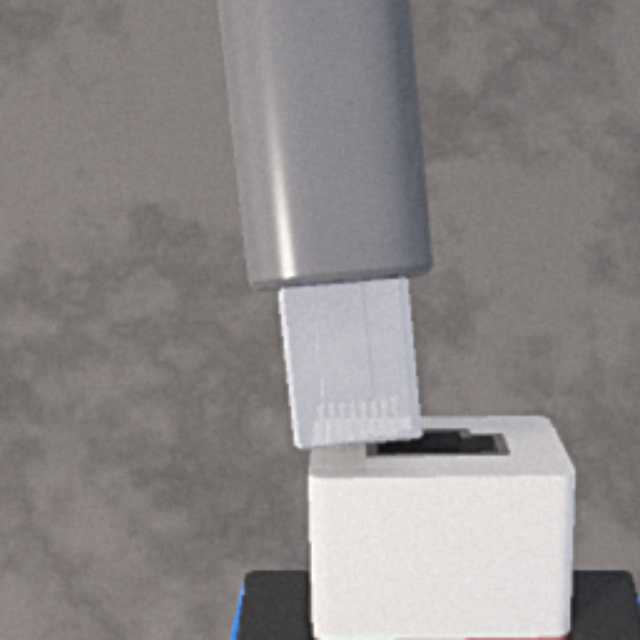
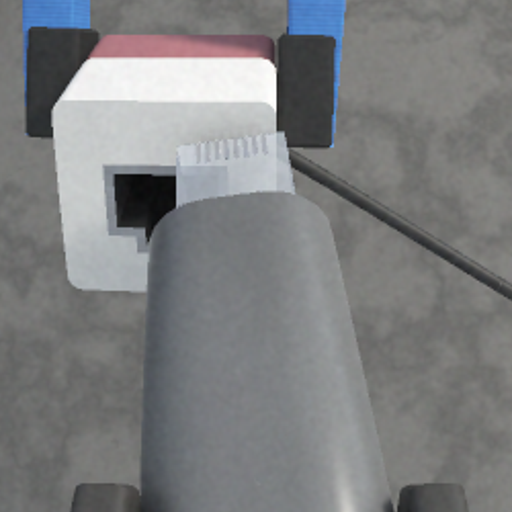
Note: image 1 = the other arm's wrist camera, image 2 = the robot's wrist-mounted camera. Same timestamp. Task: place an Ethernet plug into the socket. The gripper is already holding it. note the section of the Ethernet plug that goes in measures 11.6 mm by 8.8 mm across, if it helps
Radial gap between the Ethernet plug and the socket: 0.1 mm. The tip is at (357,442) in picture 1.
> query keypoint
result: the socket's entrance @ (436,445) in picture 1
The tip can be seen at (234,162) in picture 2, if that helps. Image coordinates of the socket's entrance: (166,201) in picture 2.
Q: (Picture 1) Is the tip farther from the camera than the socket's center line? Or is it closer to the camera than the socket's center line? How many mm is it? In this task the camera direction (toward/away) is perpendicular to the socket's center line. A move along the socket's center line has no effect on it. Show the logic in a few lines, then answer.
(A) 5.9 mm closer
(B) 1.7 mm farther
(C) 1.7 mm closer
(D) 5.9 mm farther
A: Picture 1: tip at (357,442), socket at (436,445)
Picture 2: tip at (234,162), socket at (166,201)
Let g be the gap along the axis, d the offset away from picture 1's camera, and s the offset to the right in picture 1
s ≈ -7.7 mm
In picture 1 it looks 0.3 mm out along the axis: 0.97 g + 0.24 d + 0.01 s = 0.3
In picture 2 it looks -5.9 mm out along the axis: 0.46 g + 0.87 d + 0.21 s = -5.9
Solving: g = 1.8 mm, d = -5.9 mm
Answer: A
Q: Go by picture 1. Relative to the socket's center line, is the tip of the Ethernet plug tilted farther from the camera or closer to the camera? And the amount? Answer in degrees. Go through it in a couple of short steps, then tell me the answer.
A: If it were straight, the Ethernet plug would be seen about 76° from end-on
It's seen about 87° from end-on
Its rear end leans 87 - 76 = 11° farther from the camera, so its tip points closer to the camera
Answer: closer, 11°
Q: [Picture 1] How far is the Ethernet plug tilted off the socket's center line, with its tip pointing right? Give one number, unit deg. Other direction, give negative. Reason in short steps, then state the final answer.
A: Tip at (357,442)
30 mm back along its center line: (325,116)
If it were straight, that would be at (351,111)
The difference has a component of 28.7 px left
At about 11.05 px/mm, that's 28.7 / 11.05 = 2.6 mm
Its rear end leans asin(2.6 / 30) = 5° that way, so its tip points right
Answer: 5
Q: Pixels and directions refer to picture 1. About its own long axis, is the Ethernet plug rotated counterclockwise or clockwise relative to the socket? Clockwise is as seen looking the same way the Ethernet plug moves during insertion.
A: counterclockwise
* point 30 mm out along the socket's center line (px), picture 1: (437,128)
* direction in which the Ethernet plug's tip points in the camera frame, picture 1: [0.09, 0.98, 0.19]
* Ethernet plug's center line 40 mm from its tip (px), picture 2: (261,466)
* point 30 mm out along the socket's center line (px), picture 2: (128,358)
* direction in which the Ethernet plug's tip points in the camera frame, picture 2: [-0.08, -0.43, 0.90]
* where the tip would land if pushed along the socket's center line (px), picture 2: (235,156)
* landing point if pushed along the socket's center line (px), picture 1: (357,460)
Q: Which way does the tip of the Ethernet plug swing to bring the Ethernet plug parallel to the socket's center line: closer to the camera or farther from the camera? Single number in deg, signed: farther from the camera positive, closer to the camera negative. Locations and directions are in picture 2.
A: 10
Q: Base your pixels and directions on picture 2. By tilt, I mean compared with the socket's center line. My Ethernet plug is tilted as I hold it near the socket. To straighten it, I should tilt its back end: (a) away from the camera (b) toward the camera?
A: b
